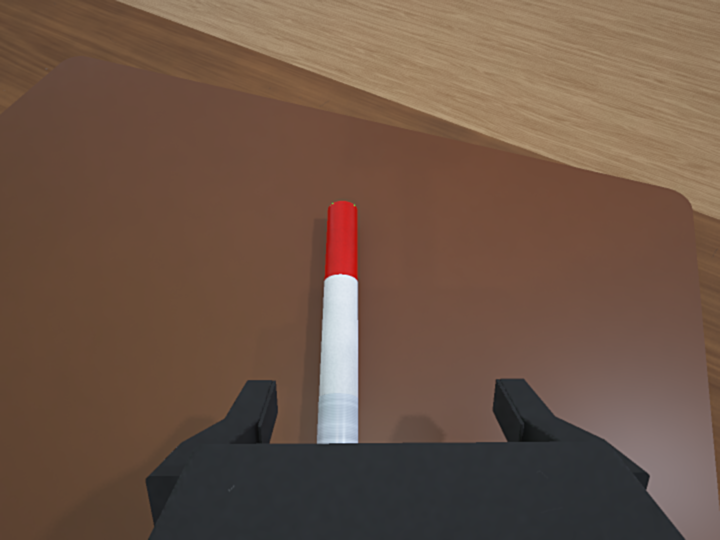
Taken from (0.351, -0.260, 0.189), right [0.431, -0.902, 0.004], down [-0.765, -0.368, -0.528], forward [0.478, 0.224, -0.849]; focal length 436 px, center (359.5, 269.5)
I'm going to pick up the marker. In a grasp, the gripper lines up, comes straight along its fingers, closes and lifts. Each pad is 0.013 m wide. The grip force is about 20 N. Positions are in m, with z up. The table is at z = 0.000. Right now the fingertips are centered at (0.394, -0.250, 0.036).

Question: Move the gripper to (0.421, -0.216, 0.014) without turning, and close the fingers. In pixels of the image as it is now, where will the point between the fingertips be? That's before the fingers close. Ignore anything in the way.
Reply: (338, 322)

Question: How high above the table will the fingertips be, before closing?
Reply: 0.014 m

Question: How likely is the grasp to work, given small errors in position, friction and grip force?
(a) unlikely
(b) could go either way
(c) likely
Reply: b
